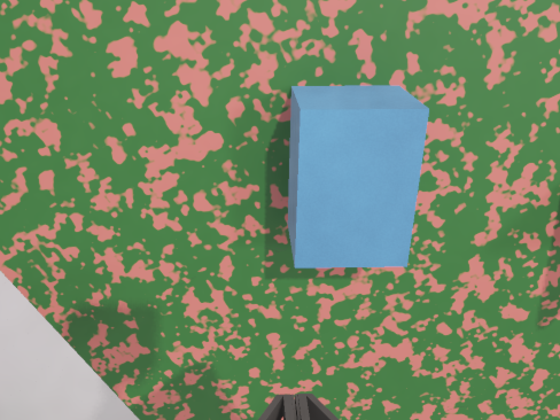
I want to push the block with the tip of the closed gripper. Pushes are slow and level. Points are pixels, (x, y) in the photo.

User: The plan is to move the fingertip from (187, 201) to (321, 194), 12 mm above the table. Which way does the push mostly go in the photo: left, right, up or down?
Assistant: right

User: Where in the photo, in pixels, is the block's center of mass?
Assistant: (348, 174)

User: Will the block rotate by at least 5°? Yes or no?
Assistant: Yes
